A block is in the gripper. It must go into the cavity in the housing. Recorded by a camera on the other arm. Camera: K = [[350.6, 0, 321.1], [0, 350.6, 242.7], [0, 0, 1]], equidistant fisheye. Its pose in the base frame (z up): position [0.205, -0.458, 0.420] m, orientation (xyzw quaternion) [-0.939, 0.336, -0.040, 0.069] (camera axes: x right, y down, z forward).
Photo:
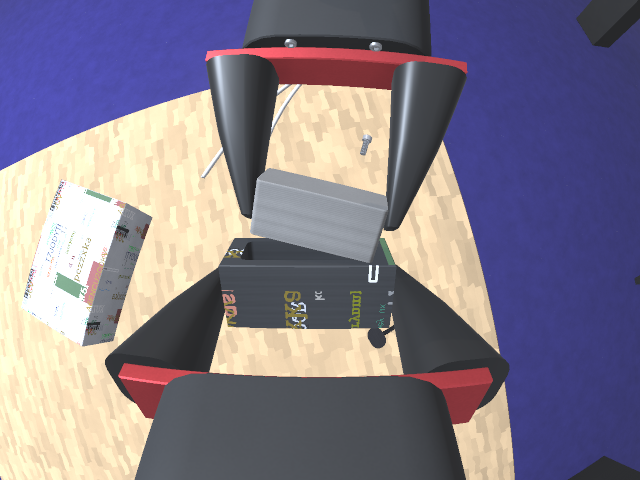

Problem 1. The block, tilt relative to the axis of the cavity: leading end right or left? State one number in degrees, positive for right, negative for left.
-11.5

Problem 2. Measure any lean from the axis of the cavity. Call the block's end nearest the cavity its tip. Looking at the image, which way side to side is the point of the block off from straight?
Left

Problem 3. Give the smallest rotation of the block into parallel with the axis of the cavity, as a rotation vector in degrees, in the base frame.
[-8, -1, 10]

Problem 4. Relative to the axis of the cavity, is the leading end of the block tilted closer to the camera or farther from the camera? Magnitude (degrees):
farther, 5.6°

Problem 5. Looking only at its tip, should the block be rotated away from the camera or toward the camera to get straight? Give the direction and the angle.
Toward the camera, 5.6°

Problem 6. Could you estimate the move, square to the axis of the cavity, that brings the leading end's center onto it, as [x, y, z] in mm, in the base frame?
[-2.6, 3.3, -1.5]

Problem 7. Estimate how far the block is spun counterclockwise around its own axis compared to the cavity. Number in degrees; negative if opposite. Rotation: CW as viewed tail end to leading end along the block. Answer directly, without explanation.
-6.9

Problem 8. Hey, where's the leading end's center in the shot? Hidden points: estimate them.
(313, 239)

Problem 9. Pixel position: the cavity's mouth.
(303, 250)

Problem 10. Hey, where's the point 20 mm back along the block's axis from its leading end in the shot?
(323, 192)

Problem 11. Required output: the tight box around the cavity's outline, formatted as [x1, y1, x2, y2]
[239, 241, 366, 259]

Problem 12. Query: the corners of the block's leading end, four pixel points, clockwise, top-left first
(260, 216), (372, 244), (372, 264), (248, 233)

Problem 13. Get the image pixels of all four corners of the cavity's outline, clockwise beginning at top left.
(247, 241), (361, 241), (366, 259), (239, 259)

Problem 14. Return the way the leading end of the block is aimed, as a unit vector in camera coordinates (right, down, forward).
[-0.20, 0.86, 0.47]

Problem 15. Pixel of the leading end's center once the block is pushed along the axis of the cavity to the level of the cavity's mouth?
(313, 251)

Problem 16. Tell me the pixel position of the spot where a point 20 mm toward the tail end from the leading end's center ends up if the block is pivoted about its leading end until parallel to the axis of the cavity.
(312, 190)

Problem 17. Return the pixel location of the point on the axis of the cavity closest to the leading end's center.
(303, 237)
